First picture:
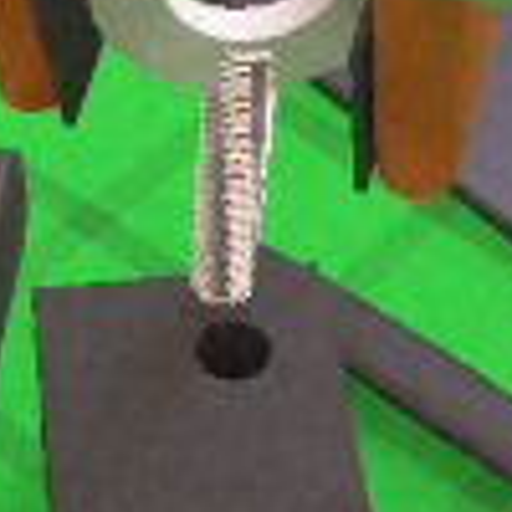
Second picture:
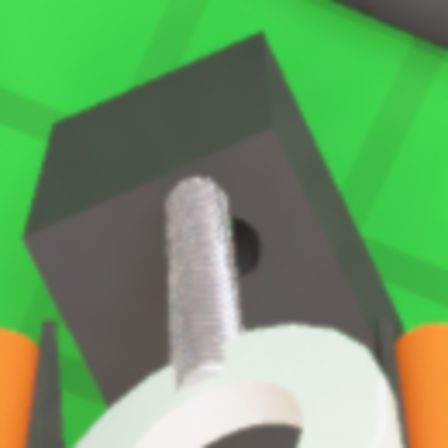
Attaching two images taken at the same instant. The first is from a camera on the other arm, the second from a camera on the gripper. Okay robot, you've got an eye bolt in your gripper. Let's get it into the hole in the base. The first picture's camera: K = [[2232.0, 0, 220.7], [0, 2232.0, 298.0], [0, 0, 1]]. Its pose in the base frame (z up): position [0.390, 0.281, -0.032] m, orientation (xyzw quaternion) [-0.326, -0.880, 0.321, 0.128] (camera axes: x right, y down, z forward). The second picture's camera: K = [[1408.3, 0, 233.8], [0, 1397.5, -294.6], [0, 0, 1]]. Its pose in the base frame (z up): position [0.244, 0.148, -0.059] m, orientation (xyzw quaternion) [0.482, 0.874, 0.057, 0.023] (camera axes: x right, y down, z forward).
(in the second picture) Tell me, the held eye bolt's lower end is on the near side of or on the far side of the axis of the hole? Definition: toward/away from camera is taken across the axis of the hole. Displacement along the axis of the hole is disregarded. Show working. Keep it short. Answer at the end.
The second picture: tip at (196, 205), hole at (225, 250)
The first picture: tip at (221, 283), hole at (232, 349)
Let g be the gap along the axis, d the offset away from the second picture's camera, and s the offset to the right in the second picture
s ≈ -2.9 mm
In the second picture it looks -4.2 mm out along the axis: 0.47 g + 0.88 d + 0.02 s = -4.2
In the first picture it looks 6.1 mm out along the axis: 0.63 g - 0.75 d - 0.21 s = 6.1
Solving: g = 1.9 mm, d = -5.7 mm
Final answer: Near side
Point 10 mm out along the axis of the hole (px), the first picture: (234, 277)
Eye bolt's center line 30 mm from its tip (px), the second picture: (210, 392)
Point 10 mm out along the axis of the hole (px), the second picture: (226, 305)
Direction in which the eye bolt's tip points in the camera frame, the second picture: [-0.06, -0.12, 0.99]
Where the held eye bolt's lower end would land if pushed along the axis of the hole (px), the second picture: (196, 195)
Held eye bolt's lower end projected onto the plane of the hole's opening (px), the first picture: (220, 296)
